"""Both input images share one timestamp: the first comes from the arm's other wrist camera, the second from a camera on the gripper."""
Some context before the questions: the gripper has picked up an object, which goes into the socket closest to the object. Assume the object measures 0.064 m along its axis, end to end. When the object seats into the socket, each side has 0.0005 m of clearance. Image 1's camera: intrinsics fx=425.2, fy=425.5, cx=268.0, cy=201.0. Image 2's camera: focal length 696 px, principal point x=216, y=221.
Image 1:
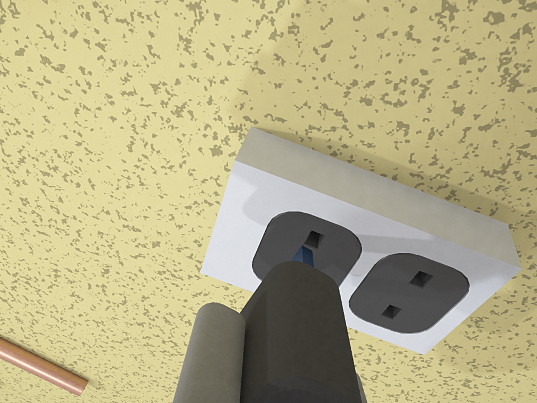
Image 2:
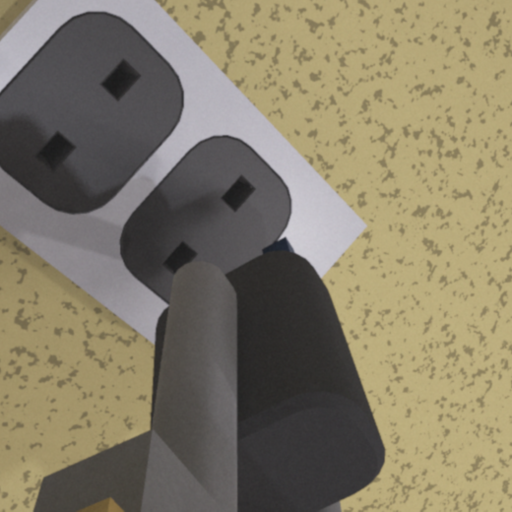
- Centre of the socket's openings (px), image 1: x=303, y=259
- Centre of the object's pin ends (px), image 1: x=284, y=278
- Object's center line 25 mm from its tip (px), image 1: x=283, y=326
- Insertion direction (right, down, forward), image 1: [0.21, -0.62, 0.75]
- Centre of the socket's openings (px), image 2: x=209, y=226
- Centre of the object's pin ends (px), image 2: x=236, y=270
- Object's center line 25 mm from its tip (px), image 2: x=245, y=333
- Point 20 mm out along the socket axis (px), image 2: x=237, y=249
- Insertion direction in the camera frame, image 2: [-0.33, -0.25, 0.91]
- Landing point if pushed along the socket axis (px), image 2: x=215, y=251
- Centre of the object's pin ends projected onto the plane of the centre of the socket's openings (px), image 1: x=291, y=247
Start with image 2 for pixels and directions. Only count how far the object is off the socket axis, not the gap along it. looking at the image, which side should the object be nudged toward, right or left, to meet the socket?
left
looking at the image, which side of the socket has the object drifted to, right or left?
right
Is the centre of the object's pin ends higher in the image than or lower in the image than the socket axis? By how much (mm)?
7.0 mm lower
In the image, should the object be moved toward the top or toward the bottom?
Top
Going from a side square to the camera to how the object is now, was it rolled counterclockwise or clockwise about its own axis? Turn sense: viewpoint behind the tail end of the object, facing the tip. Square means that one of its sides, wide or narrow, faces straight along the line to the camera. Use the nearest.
Counterclockwise
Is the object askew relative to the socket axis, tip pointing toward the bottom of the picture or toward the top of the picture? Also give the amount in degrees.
11 deg up
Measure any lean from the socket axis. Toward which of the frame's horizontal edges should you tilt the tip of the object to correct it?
Toward the bottom edge
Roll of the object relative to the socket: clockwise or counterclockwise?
Clockwise
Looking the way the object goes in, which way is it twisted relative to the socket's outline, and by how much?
Clockwise, 12°
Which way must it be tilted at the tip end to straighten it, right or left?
left
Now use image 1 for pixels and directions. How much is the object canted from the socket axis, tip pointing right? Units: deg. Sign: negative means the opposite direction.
-7
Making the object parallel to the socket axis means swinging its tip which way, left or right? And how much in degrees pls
7 deg right
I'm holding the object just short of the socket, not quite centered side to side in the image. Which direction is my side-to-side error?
Leftward.
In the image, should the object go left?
No
